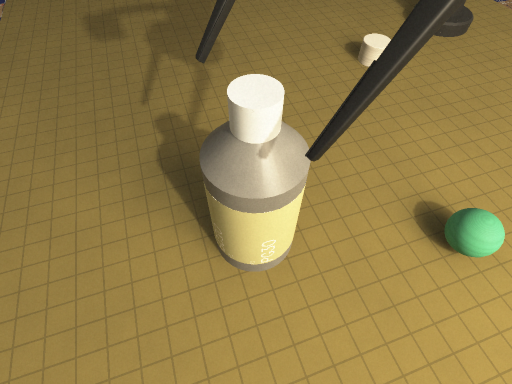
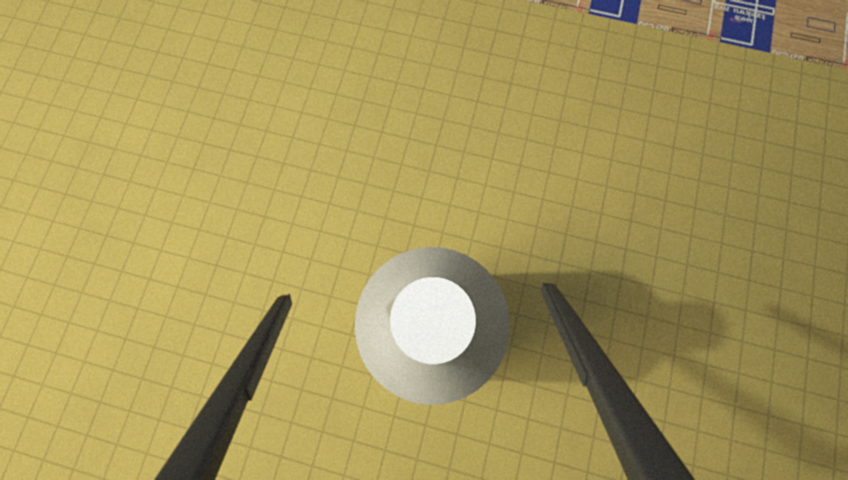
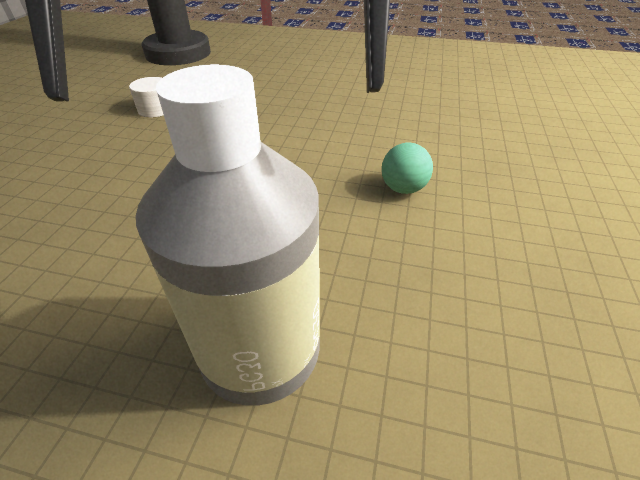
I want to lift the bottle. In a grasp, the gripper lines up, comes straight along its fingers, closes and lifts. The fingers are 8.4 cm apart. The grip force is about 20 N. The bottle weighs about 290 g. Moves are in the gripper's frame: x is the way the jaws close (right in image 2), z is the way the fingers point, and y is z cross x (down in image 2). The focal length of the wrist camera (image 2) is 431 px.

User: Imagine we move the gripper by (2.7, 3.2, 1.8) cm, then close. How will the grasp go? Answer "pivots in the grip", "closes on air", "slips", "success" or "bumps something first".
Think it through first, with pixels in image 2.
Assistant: Open fingertips: (383, 334) and (590, 325)
Their height above the table: 11.3 cm
Way in: a finger hits the bottle at (383, 345).
Answer: bumps something first
